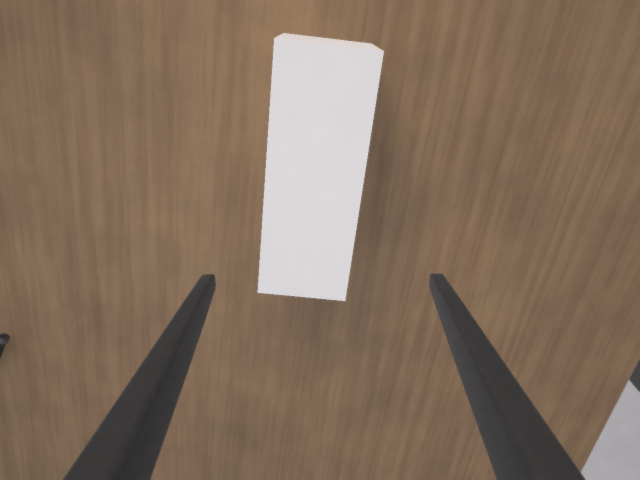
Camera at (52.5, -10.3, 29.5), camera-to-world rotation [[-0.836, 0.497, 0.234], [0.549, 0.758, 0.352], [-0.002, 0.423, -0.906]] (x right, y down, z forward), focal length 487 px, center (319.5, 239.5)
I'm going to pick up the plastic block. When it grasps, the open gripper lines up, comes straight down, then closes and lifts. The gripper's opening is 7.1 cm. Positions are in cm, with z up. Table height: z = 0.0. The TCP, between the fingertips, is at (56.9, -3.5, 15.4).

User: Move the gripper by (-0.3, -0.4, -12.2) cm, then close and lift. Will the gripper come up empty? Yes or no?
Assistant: No
